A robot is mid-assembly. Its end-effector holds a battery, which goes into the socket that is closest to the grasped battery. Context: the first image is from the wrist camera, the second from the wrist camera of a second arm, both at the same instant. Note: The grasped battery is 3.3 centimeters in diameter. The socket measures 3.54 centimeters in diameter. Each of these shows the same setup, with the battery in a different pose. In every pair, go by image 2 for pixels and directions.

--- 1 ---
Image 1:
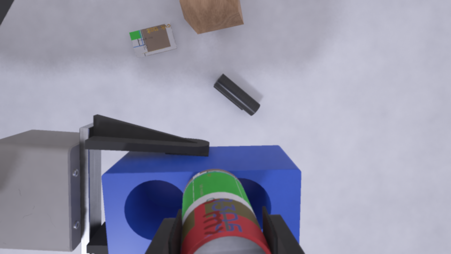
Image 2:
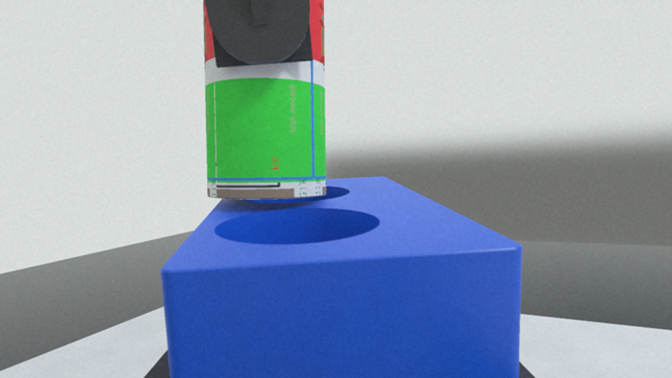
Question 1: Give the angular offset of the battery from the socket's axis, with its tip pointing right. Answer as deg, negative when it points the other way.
-2
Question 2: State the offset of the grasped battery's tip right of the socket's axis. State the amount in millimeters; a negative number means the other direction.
-7.7
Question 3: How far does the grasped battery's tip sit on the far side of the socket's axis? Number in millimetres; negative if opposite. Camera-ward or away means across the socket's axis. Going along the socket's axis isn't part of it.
-13.6
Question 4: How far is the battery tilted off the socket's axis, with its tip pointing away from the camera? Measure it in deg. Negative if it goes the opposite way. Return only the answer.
-5
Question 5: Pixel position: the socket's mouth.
(294, 193)
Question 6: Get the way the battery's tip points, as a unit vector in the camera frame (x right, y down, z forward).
[0.01, 1.00, 0.04]
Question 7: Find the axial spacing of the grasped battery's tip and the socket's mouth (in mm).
1.6

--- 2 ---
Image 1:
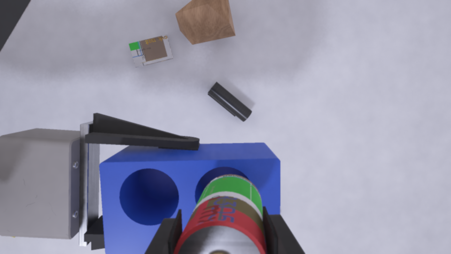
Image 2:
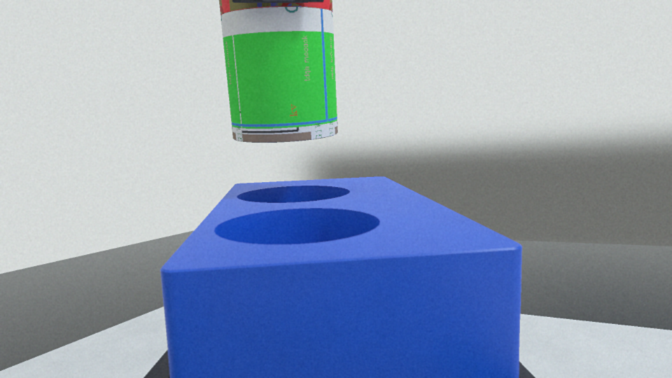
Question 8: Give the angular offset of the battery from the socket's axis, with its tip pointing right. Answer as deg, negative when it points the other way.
1
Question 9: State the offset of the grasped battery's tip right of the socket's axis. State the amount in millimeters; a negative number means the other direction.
-1.6
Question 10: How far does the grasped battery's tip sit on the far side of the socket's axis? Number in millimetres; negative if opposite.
3.3
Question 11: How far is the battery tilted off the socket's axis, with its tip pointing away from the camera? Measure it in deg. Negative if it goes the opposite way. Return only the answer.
6
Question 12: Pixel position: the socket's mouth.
(294, 193)
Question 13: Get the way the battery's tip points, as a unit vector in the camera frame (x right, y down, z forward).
[0.04, 0.97, 0.25]
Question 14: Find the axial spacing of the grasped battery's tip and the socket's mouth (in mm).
18.0

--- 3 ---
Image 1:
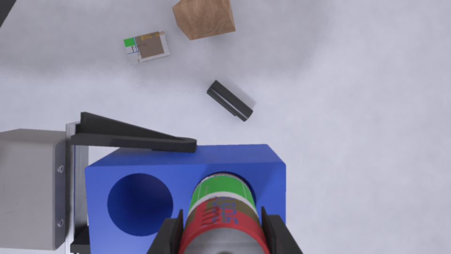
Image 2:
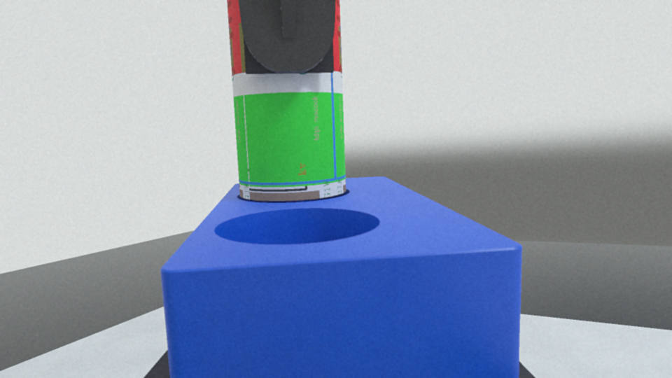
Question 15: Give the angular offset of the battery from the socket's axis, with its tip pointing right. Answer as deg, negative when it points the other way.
0
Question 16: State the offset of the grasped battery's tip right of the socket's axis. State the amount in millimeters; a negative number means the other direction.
-0.2
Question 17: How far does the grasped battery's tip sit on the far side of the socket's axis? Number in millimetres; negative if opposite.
-0.9
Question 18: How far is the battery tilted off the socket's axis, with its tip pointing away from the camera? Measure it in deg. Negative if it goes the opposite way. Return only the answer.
0
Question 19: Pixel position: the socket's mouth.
(294, 193)
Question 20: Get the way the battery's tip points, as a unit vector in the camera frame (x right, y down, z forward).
[0.04, 0.99, 0.14]
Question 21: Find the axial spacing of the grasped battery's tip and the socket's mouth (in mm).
0.2

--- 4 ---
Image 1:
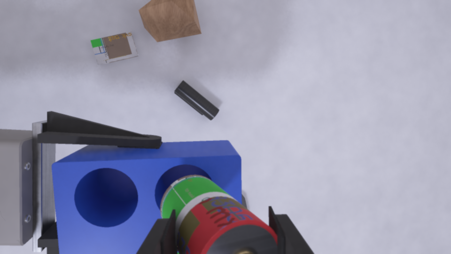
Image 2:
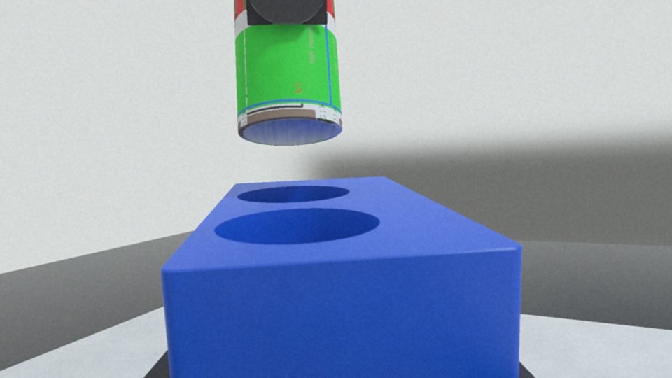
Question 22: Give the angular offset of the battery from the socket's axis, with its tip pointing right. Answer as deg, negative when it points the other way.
0
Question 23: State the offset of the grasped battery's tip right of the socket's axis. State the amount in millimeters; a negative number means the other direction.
-0.1
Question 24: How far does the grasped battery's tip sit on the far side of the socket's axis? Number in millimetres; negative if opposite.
3.7
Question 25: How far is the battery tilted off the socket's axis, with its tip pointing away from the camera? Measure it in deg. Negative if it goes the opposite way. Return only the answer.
-16
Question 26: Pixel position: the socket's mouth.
(294, 193)
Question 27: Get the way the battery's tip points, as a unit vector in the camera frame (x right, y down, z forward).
[0.06, 0.99, -0.15]
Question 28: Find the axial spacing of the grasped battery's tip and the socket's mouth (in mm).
18.6
